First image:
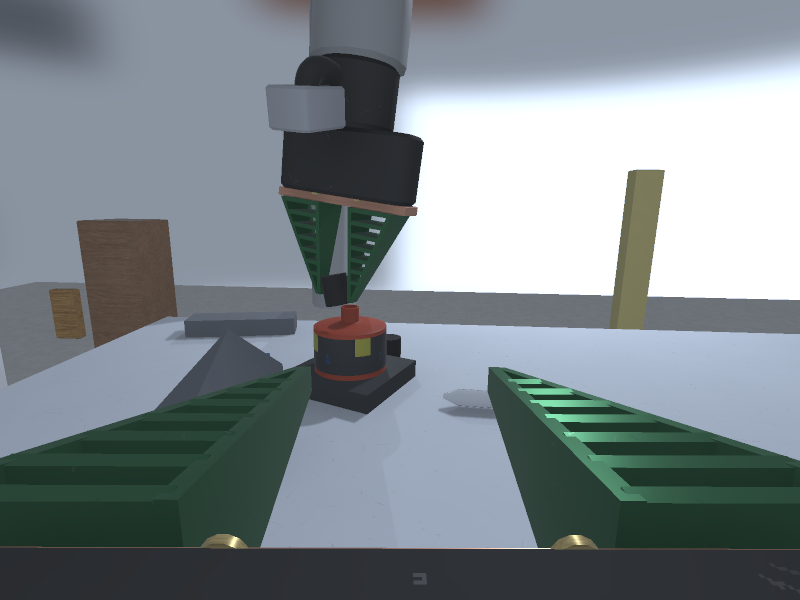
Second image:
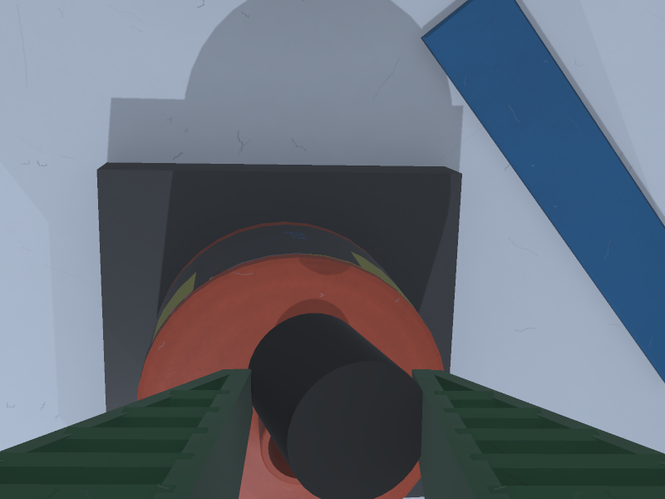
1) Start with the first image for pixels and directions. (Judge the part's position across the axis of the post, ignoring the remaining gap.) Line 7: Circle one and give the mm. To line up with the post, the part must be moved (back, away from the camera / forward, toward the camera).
Back, away from the camera, 12.1 mm
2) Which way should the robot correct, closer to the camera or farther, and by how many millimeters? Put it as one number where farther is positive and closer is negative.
+12.1 mm
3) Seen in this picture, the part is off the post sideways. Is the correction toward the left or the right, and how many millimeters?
Toward the right, 8.3 mm
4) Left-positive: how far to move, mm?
-8.3 mm
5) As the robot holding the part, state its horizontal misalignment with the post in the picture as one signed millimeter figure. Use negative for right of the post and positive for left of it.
+8.3 mm
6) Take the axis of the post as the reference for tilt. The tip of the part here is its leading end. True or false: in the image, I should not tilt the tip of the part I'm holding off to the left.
False
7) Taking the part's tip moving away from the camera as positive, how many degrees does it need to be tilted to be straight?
6°
